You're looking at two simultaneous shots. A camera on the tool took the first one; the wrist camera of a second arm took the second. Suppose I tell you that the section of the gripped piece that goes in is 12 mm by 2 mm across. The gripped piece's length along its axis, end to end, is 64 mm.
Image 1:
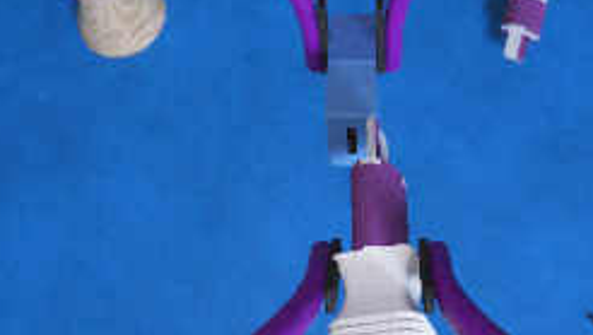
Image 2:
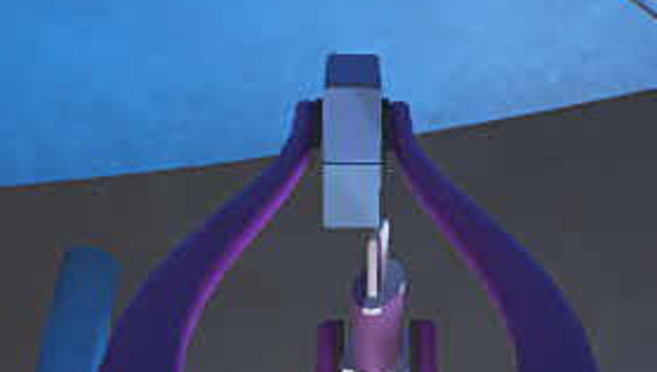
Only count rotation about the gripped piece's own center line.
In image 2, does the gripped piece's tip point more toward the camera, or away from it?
toward
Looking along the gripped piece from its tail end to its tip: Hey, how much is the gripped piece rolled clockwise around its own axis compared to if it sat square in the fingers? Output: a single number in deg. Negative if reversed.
-15
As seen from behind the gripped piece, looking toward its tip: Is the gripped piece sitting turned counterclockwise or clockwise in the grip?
counterclockwise
